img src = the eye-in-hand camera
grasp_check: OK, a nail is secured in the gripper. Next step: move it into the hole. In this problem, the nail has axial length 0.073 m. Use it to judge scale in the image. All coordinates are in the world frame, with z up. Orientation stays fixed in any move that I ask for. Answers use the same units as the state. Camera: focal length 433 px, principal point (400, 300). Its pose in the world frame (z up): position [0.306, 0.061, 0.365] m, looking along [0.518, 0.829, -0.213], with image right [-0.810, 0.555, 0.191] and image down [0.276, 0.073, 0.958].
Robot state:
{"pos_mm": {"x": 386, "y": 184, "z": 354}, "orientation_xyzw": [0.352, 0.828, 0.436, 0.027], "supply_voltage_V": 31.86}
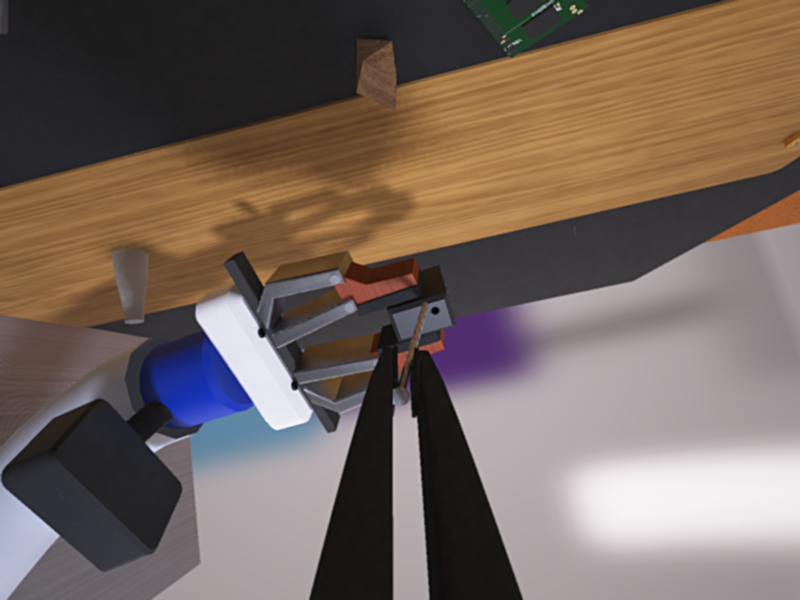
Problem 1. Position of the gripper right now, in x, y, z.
{"x": 386, "y": 184, "z": 354}

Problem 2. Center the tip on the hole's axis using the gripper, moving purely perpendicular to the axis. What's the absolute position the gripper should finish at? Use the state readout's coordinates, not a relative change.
{"x": 385, "y": 188, "z": 358}
